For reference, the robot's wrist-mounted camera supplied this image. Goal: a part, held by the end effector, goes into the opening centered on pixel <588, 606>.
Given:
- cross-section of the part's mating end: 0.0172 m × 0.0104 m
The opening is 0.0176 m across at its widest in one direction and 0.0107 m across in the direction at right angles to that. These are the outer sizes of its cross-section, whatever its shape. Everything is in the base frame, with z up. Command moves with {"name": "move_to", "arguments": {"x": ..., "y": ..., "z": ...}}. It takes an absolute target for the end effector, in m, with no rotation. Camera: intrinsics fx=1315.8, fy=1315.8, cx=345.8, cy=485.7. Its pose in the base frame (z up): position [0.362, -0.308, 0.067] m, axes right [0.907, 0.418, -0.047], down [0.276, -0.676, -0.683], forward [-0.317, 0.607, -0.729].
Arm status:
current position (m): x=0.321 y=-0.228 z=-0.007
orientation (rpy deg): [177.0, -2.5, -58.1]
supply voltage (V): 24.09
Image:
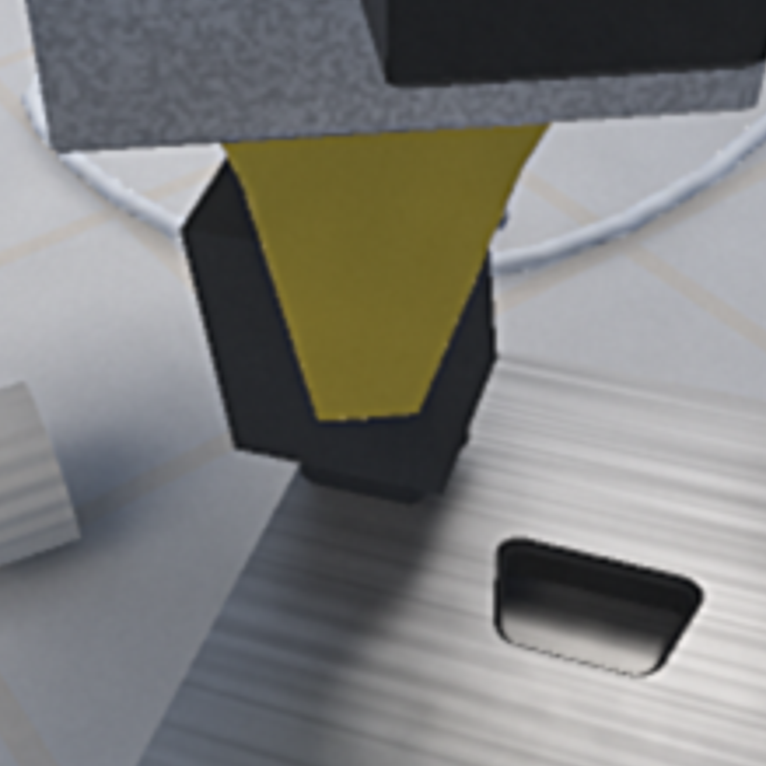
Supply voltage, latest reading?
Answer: 24.09 V
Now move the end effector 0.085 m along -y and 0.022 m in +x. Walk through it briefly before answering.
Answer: Now at x=0.321 y=-0.228 z=-0.007
Move by x=0.022 y=-0.085 z=0.000
x: 0.321 + 0.022 = 0.343
y: -0.228 - 0.085 = -0.313
z: -0.007 + 0.000 = -0.007
=> {"name": "move_to", "arguments": {"x": 0.343, "y": -0.313, "z": -0.007}}
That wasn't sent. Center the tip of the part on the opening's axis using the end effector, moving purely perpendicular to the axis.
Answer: {"name": "move_to", "arguments": {"x": 0.346, "y": -0.237, "z": -0.007}}
